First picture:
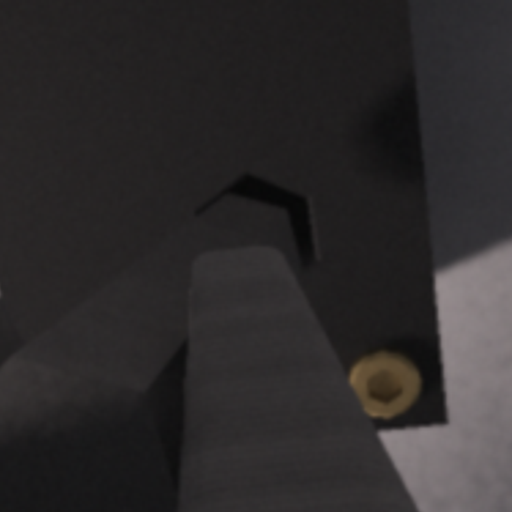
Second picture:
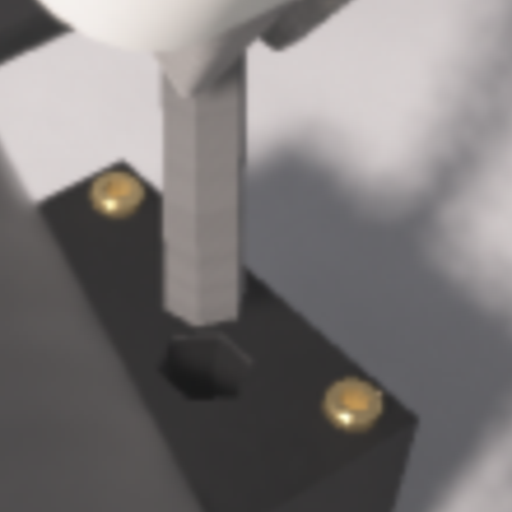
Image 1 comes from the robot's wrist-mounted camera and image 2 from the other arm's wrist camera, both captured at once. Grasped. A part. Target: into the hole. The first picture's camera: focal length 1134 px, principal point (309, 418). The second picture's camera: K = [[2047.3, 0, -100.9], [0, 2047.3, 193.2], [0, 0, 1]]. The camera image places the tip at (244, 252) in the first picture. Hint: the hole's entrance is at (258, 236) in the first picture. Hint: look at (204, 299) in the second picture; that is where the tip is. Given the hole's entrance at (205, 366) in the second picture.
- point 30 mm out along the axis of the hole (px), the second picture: (234, 184)
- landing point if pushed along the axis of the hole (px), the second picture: (195, 356)
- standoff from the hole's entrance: 10.0 mm

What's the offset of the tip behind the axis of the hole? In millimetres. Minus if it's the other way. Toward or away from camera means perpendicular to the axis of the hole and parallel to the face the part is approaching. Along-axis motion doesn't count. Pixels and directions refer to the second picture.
1.2

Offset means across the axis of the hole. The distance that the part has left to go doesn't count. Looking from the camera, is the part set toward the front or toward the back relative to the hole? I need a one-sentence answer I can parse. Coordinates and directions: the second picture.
It is set toward the back.

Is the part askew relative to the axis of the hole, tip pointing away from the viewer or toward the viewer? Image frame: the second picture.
toward
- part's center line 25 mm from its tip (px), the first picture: (189, 319)
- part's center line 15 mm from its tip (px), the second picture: (204, 197)
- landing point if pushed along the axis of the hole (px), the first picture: (255, 217)

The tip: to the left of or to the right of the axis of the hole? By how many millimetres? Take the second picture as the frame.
left, 1.3 mm

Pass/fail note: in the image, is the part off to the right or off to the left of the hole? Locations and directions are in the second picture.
Off to the left

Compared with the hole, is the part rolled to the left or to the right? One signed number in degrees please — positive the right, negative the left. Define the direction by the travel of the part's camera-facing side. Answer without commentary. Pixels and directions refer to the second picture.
8

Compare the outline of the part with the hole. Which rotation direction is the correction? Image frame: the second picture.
Clockwise
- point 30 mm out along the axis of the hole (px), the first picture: (218, 372)
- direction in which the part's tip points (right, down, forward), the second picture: [0.09, 0.79, 0.61]
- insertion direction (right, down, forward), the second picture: [0.00, 0.72, 0.70]

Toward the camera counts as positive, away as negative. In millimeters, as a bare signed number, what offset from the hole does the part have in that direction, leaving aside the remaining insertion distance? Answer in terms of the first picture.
1.6
